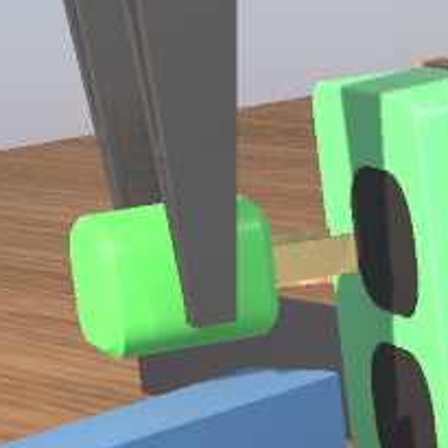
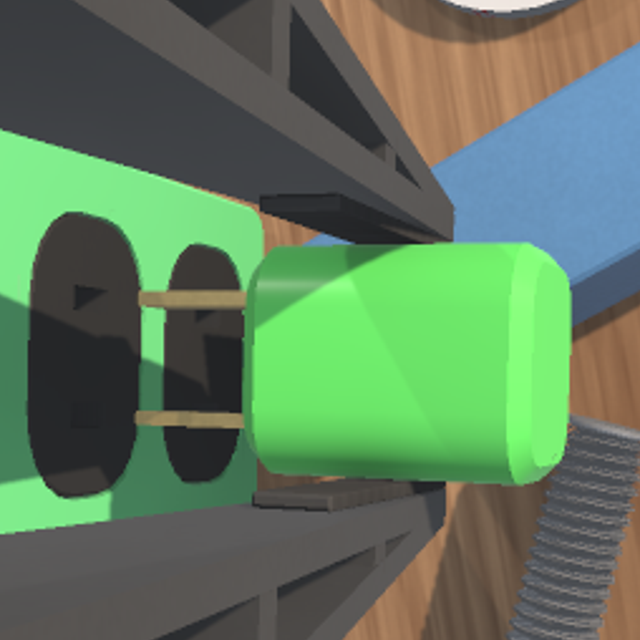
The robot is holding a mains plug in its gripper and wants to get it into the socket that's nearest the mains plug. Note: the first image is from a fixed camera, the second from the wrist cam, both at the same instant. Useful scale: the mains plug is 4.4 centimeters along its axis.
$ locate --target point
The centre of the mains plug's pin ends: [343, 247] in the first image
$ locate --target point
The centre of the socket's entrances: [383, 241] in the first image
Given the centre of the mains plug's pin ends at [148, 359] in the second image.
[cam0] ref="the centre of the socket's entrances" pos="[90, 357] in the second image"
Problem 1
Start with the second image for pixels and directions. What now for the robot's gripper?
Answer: It's lined up and straight, so push it straight in.
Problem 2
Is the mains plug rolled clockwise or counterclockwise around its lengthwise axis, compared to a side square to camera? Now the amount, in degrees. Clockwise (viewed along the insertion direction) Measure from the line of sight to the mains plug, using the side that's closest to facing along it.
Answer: clockwise, 1°
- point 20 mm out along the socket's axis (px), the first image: [271, 260]
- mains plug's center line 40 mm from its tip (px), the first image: [115, 284]
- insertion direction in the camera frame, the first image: [0.93, -0.18, 0.33]
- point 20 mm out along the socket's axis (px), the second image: [256, 361]
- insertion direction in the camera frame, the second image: [-0.94, -0.05, 0.33]
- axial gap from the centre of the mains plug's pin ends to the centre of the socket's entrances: 7.2 mm
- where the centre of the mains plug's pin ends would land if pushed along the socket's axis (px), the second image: [89, 357]
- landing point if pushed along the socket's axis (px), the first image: [383, 241]
